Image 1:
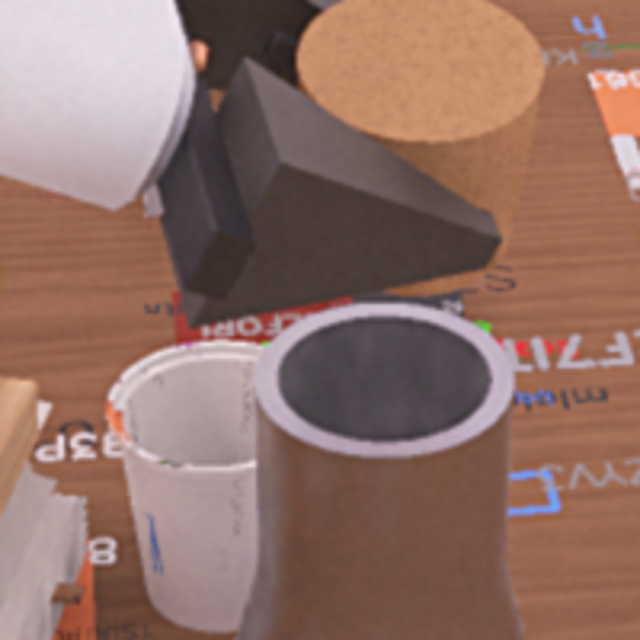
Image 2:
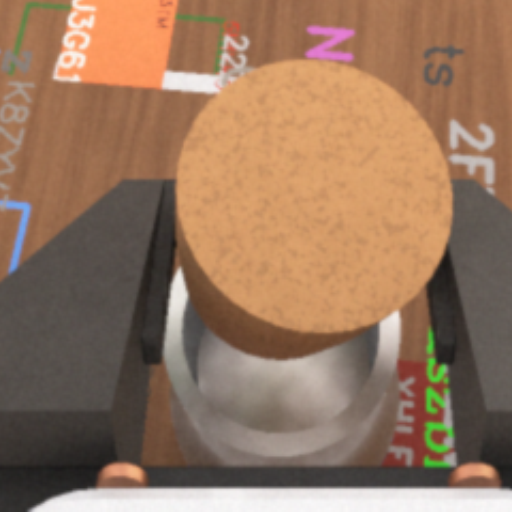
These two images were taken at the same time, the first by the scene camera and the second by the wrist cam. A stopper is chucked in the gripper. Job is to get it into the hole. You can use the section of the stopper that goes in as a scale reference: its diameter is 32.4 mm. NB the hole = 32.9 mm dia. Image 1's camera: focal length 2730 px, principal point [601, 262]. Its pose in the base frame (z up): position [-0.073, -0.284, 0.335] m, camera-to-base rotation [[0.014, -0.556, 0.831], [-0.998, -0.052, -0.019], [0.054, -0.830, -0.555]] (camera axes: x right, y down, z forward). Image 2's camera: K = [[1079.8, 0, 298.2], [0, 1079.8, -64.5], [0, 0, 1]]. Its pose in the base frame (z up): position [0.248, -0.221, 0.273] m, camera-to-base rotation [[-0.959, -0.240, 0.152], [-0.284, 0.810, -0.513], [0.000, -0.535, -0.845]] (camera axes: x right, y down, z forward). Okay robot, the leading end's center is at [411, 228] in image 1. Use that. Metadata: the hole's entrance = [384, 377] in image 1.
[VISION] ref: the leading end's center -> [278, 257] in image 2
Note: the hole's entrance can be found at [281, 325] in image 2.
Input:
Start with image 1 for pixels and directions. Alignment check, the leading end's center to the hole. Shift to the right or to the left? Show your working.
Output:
Leading end at [411, 228], hole at [384, 377]
Gap along the axis ≈ 26.5 mm
Pushed straight in, it lands at [408, 374]
Its miss has a component of 24.1 px to the right
Scale that way ≈ 6.57 px/mm
Offset = 24.1 / 6.57 = 3.7 mm
Answer: left

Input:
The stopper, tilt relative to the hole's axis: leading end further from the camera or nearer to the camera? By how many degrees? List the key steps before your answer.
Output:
Leading end at [411, 228]
30 mm back along its center line: [420, 70]
If it were straight, that would be at [414, 51]
The difference has a component of 16.9 px nearer to the camera
At about 3.53 px/mm, that's 16.9 / 3.53 = 4.8 mm
Its back end leans asin(4.8 / 30) = 9° that way, so its leading end points further from the camera
Answer: 9° further

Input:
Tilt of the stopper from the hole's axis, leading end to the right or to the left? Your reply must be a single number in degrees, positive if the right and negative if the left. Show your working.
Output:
Leading end at [411, 228]
30 mm back along its center line: [420, 70]
If it were straight, that would be at [414, 51]
The difference has a component of 6.4 px to the right
At about 7.12 px/mm, that's 6.4 / 7.12 = 0.9 mm
Its back end leans asin(0.9 / 30) = 2° that way, so its leading end points to the left
Answer: -2
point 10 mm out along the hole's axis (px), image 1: [385, 323]
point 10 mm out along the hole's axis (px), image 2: [280, 311]
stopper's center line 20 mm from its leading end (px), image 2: [301, 216]
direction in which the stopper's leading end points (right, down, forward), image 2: [-0.16, 0.52, 0.84]
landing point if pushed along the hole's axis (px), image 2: [281, 302]
